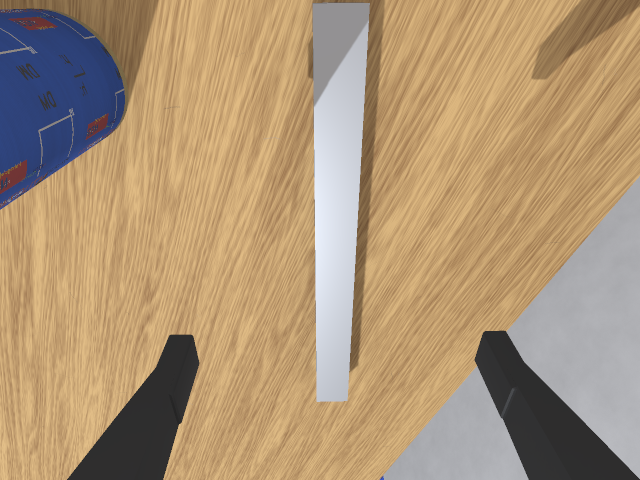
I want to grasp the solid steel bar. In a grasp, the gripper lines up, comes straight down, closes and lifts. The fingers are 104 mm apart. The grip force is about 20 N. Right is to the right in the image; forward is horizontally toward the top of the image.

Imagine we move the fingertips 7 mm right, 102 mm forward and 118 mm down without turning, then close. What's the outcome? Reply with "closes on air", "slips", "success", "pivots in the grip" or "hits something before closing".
pivots in the grip

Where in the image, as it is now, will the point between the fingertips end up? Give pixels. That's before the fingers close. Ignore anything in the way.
(342, 17)

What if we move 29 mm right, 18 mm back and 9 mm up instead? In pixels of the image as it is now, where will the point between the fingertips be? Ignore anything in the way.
(414, 397)

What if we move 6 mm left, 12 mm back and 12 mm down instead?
(321, 346)
